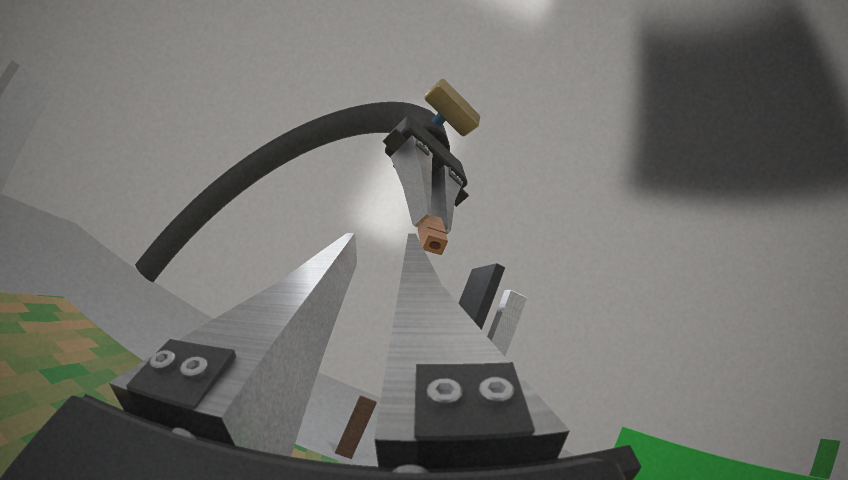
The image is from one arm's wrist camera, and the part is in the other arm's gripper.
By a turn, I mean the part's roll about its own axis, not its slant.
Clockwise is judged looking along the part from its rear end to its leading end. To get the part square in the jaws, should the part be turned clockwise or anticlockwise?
anticlockwise
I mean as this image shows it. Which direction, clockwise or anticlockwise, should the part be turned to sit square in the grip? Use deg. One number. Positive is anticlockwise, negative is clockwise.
-23
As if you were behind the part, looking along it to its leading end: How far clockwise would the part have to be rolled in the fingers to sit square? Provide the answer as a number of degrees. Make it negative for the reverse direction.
-23
